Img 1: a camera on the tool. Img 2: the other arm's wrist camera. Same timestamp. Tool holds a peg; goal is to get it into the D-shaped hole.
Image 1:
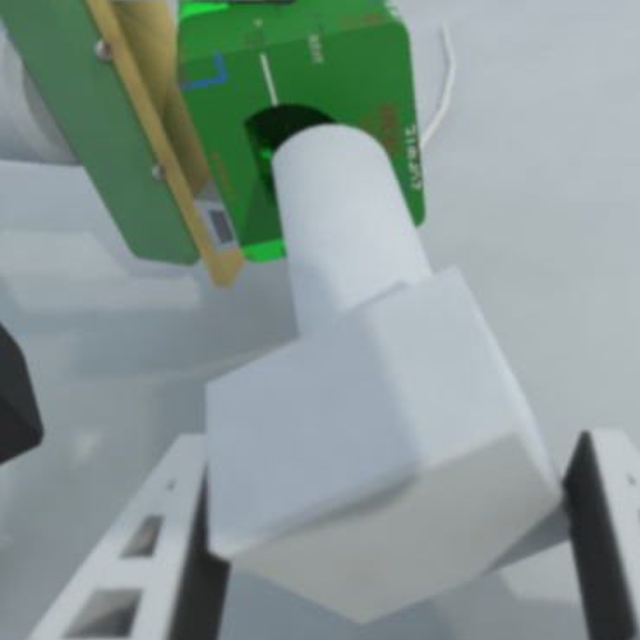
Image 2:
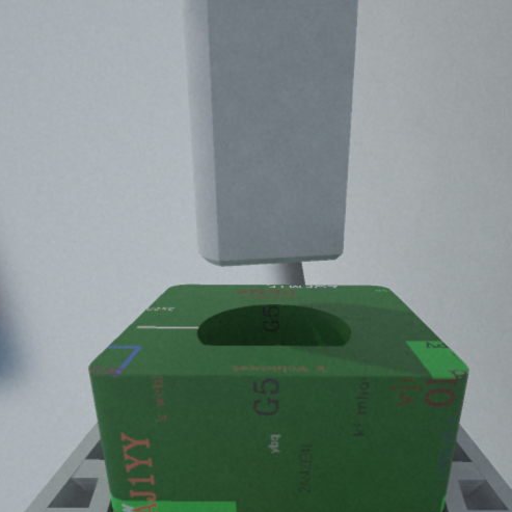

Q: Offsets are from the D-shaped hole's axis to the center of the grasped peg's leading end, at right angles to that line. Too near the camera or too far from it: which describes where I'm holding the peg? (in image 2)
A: Too far from it.
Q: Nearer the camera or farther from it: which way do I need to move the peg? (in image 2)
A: Nearer the camera.
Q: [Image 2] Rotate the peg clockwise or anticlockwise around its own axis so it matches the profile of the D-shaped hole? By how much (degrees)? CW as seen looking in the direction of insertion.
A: Clockwise, 18°
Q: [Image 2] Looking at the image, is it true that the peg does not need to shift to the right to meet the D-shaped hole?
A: No
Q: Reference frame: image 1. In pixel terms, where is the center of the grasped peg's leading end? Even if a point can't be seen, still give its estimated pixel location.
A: x=329, y=178
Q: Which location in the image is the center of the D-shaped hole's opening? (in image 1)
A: x=291, y=159
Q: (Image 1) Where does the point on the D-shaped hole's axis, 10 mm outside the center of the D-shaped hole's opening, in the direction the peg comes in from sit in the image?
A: x=296, y=185
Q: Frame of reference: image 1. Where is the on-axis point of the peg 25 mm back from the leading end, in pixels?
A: x=349, y=256
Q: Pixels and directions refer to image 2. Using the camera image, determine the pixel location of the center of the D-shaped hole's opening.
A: x=274, y=327
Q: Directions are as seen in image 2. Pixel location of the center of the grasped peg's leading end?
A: x=270, y=256
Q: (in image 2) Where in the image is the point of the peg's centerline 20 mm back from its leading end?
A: x=270, y=135
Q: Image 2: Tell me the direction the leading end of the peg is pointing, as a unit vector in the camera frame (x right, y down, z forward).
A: [-0.01, 0.95, 0.33]
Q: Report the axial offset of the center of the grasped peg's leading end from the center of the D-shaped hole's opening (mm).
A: 11.1 mm
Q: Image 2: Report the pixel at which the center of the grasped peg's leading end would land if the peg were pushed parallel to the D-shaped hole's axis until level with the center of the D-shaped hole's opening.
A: x=270, y=314
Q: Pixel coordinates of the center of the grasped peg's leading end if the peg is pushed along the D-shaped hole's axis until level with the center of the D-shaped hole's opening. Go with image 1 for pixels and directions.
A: x=322, y=149
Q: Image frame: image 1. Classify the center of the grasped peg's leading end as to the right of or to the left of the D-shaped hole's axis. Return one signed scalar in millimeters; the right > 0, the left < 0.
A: 7.1
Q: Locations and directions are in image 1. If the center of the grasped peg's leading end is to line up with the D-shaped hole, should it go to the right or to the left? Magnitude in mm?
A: Left, 7.1 mm
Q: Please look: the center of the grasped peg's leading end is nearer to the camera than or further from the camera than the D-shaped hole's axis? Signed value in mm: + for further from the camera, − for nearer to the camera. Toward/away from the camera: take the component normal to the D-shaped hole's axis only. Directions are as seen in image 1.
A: -0.9
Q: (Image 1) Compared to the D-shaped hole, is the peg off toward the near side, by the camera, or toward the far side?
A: Toward the near side, 0.9 mm.
